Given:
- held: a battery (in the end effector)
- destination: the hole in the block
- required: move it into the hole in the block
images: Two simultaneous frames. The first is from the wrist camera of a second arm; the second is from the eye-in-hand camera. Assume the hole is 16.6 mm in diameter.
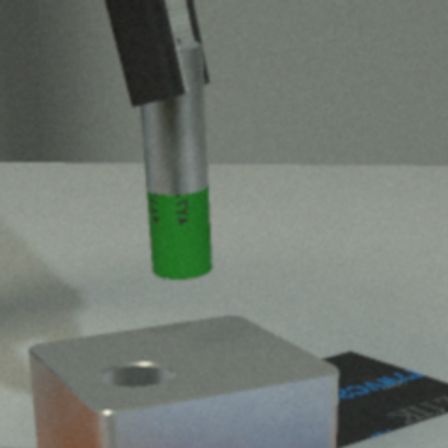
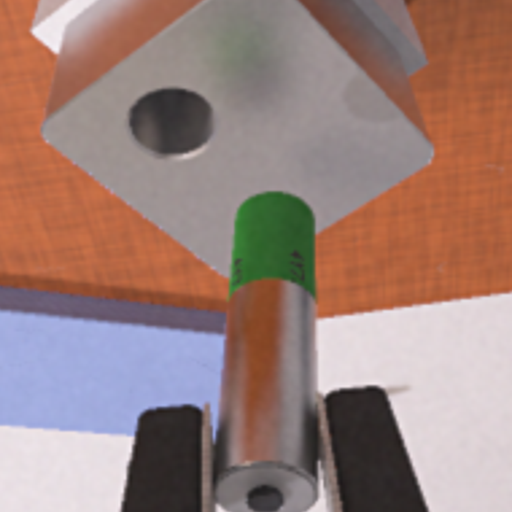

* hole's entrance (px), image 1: [136, 374]
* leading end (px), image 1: [182, 270]
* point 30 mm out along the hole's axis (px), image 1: [130, 244]
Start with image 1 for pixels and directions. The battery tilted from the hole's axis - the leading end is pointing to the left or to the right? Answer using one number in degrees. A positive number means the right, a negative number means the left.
2
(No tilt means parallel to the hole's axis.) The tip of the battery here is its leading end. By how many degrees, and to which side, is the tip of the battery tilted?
2° to the right
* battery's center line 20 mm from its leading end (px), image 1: [177, 186]
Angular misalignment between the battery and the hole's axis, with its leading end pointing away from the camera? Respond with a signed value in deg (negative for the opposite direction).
6
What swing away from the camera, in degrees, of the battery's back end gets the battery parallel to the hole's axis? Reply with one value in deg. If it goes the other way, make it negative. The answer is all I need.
6
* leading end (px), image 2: [275, 219]
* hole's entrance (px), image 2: [172, 124]
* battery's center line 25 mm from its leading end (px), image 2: [270, 335]
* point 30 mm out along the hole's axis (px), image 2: [169, 239]
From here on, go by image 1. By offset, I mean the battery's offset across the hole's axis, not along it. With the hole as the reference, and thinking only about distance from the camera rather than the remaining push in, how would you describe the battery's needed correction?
Closer to the camera
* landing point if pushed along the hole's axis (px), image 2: [266, 146]
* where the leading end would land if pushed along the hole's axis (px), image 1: [184, 352]
